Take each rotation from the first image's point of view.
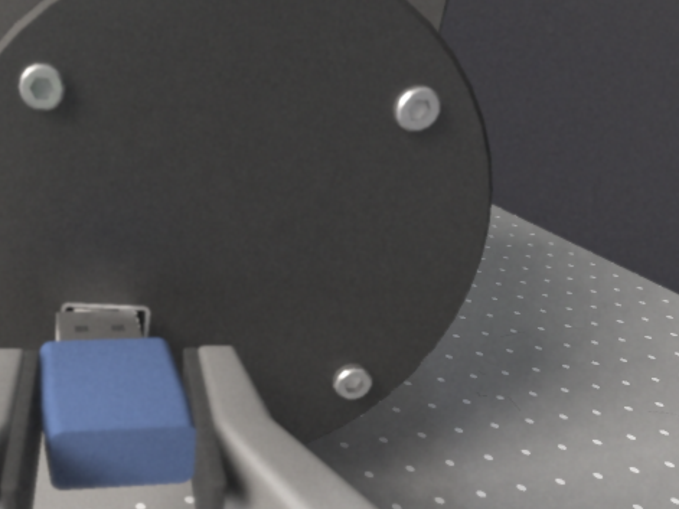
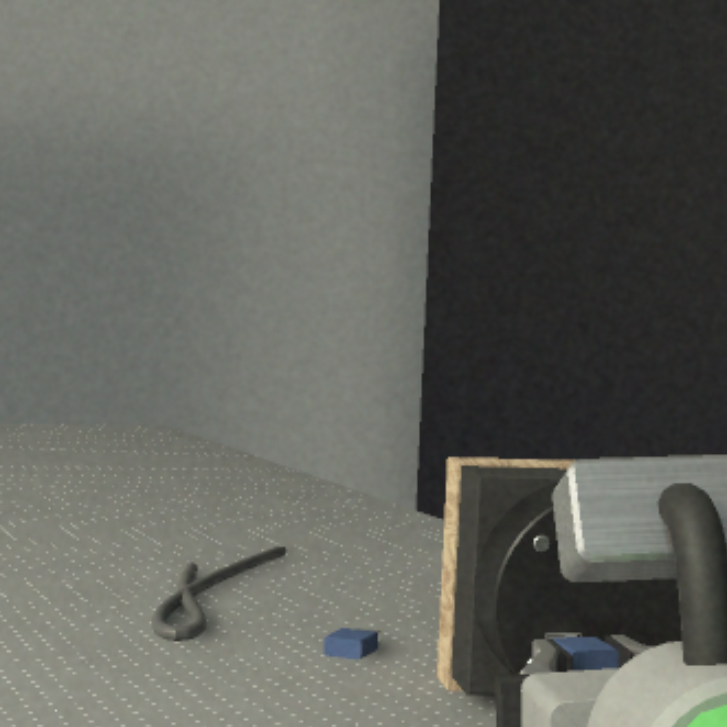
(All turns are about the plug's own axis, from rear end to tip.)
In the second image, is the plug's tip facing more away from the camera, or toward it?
away
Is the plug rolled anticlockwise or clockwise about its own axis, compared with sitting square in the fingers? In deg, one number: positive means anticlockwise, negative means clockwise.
-3
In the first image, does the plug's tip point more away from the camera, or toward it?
away
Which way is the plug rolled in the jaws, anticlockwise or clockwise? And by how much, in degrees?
clockwise, 3 degrees
